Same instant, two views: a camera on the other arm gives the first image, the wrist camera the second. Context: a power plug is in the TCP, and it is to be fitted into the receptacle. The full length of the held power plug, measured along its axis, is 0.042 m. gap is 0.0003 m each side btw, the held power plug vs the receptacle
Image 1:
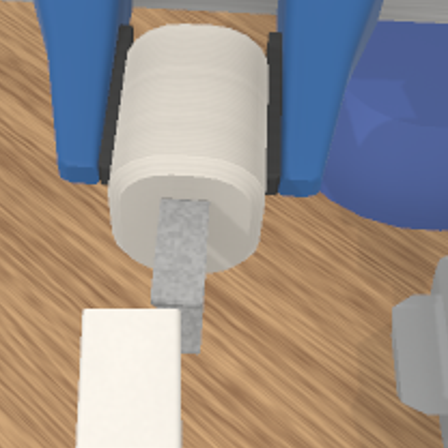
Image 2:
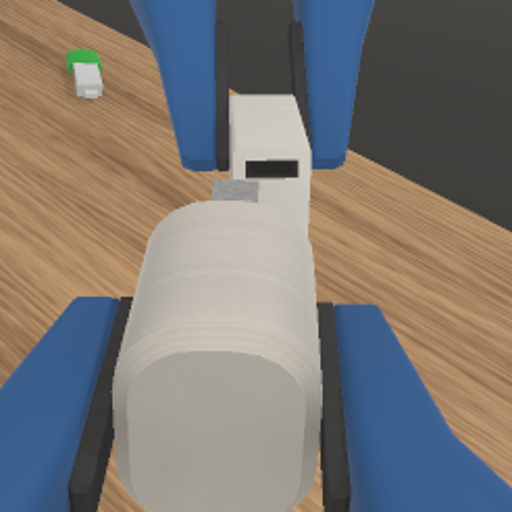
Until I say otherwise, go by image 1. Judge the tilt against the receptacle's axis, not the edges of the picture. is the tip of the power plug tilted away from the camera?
no

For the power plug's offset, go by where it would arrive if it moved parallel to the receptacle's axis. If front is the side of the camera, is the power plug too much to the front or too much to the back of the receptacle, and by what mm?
Too much to the back, 1.0 mm.

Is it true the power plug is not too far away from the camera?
No

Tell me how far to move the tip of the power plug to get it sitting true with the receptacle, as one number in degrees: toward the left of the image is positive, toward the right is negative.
-5°

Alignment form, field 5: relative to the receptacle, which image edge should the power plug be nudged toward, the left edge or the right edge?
Left edge

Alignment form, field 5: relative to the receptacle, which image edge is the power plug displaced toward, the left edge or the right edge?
Right edge
